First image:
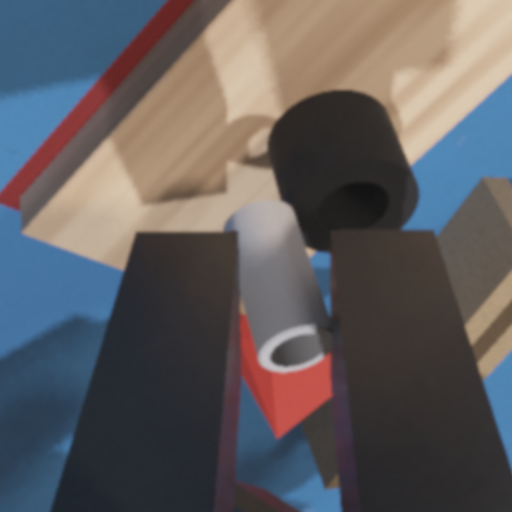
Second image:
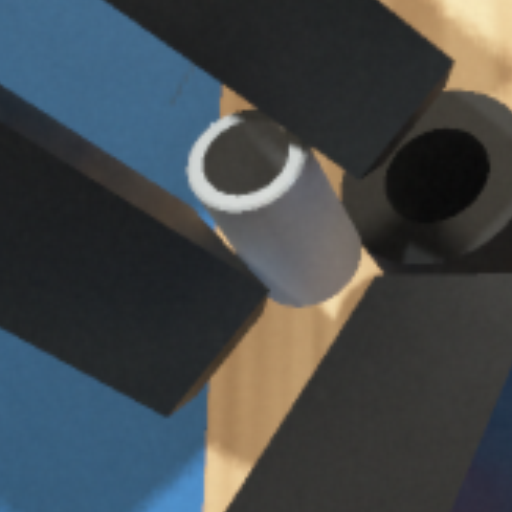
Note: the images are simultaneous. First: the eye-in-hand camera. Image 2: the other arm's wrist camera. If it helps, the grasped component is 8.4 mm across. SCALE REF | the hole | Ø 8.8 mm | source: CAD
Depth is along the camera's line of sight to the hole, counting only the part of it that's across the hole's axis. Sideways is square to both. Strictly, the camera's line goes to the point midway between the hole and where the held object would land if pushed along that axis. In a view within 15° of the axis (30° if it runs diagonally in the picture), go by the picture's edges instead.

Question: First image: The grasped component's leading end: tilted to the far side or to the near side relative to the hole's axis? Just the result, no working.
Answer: near side
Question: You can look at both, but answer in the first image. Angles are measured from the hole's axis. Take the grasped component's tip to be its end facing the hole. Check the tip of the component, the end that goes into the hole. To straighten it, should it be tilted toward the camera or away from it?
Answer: Away from it
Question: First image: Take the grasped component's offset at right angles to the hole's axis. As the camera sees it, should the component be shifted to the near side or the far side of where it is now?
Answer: the far side
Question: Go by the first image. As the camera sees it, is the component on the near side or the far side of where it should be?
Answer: the near side
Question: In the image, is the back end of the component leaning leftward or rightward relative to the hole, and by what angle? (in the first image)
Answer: Rightward, 3°
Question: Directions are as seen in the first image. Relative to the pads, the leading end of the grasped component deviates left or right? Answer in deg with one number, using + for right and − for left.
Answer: -15
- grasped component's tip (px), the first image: [258, 224]
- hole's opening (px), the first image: [353, 208]
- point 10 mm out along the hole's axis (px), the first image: [376, 274]
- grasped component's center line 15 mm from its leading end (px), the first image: [294, 336]
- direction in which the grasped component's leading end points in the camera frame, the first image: [-0.26, -0.68, 0.68]
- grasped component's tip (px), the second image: [308, 258]
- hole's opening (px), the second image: [437, 174]
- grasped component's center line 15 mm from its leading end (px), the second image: [252, 168]
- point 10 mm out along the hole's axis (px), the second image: [396, 113]
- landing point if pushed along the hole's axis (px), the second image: [316, 267]
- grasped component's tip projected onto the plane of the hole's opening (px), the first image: [255, 212]
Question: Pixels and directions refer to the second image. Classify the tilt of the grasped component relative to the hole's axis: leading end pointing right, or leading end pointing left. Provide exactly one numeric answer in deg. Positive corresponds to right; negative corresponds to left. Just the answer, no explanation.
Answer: -4
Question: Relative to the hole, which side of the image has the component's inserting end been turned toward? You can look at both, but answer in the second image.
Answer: Left
